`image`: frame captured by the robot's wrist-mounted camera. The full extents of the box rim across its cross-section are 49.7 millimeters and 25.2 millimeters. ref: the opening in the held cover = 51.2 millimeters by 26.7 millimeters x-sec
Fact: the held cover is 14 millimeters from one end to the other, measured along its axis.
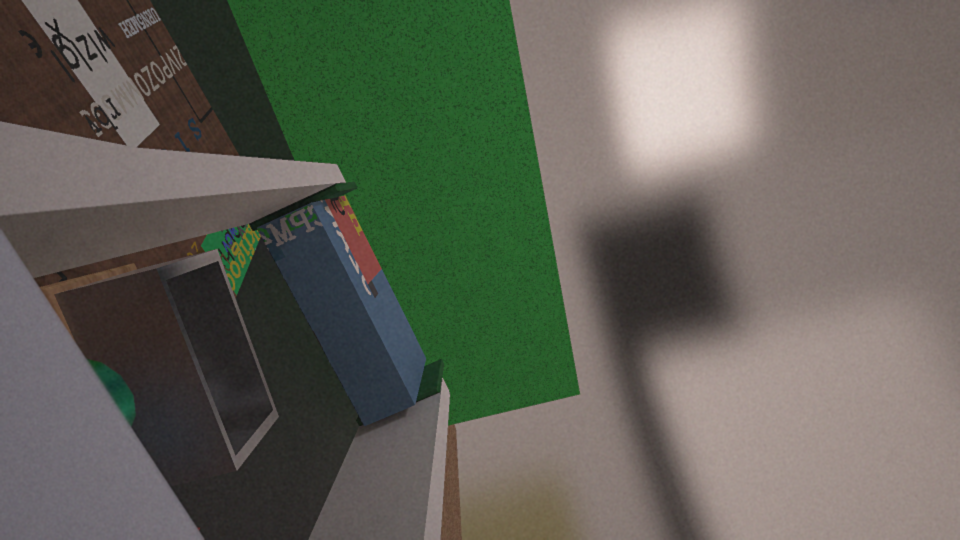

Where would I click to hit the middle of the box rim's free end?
(226, 353)
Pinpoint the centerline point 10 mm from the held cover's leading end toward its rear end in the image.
(363, 298)
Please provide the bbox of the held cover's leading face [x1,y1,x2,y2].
[255, 215, 384, 426]
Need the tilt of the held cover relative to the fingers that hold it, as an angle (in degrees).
90
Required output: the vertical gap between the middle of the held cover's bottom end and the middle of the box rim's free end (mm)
23.1
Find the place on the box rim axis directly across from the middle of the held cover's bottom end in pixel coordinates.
(315, 331)
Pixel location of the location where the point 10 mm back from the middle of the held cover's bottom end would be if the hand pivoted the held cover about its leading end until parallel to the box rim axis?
(365, 304)
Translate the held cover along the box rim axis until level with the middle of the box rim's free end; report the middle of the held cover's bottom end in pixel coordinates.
(249, 333)
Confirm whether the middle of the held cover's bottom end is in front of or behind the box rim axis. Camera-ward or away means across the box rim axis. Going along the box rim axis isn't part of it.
Behind
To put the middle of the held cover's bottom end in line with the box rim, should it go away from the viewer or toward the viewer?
Toward
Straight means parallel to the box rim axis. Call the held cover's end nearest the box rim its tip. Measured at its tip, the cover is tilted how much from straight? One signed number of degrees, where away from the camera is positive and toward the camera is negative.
+2°
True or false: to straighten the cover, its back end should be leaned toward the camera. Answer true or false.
false
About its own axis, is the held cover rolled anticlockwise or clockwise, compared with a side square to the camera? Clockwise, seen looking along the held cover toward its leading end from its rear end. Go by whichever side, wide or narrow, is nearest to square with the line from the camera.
Anticlockwise
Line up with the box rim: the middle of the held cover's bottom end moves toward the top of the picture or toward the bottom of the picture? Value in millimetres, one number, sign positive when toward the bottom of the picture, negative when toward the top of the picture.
3.6
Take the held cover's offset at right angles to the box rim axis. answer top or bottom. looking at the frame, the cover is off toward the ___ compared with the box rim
top
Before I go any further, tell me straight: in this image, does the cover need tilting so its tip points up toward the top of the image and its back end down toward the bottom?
Yes
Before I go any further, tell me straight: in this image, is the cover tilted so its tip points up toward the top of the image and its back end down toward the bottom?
No
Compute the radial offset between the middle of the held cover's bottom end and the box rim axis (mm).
13.2
